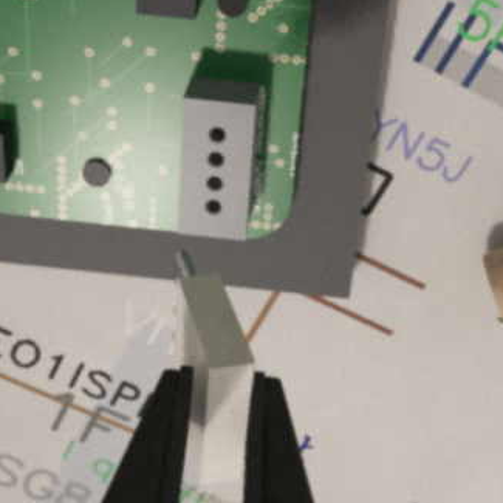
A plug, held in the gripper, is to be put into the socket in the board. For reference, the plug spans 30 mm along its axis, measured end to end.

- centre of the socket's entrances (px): (215, 171)
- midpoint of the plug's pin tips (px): (180, 295)
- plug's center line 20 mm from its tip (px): (209, 377)
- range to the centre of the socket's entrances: 20.4 cm
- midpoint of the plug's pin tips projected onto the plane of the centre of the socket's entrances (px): (213, 176)
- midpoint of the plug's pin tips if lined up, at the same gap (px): (182, 289)
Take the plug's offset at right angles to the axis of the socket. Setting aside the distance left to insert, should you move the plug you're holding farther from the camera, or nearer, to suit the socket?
Nearer
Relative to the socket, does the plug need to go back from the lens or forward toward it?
Forward toward the lens, 1.1 mm.
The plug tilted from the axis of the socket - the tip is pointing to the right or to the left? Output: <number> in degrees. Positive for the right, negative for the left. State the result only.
-21
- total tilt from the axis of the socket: 21°
